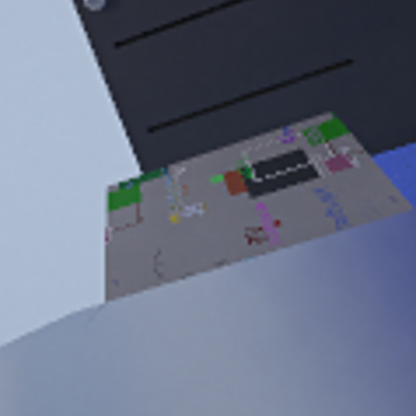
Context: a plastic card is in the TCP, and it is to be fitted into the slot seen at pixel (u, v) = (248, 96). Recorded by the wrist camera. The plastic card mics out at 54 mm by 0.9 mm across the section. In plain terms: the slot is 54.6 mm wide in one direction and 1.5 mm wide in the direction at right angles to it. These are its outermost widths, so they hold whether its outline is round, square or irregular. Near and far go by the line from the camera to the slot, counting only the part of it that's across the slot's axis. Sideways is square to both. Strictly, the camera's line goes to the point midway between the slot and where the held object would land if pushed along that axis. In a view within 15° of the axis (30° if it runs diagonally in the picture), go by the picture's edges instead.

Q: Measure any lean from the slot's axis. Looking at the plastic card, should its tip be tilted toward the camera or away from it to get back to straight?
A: toward

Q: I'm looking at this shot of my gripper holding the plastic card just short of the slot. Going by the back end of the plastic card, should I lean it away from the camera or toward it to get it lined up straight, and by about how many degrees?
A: Away from the camera, 4°

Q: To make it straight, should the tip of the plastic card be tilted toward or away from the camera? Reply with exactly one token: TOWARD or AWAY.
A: TOWARD

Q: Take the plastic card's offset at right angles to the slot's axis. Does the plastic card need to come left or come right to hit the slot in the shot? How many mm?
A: Right, 12.2 mm

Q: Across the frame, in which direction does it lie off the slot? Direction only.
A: left
